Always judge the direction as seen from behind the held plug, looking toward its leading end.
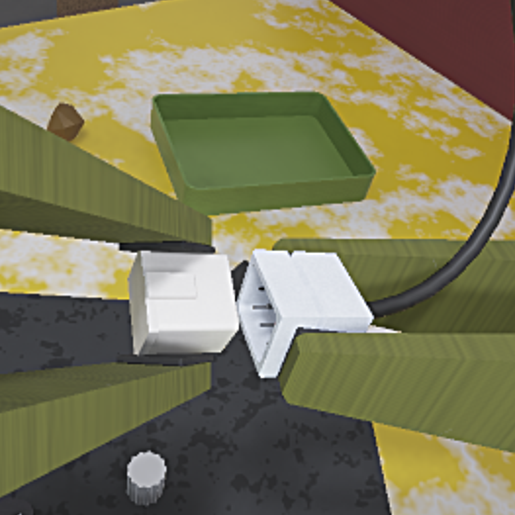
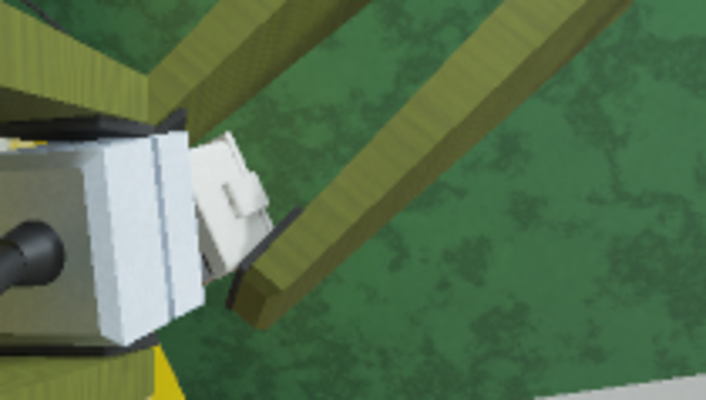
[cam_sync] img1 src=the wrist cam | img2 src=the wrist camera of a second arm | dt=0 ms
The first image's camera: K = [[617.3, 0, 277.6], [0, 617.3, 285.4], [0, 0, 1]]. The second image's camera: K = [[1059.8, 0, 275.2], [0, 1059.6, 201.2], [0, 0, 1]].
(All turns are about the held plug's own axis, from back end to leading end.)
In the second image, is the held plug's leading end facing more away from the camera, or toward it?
toward
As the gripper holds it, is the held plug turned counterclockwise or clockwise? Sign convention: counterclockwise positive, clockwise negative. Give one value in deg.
27
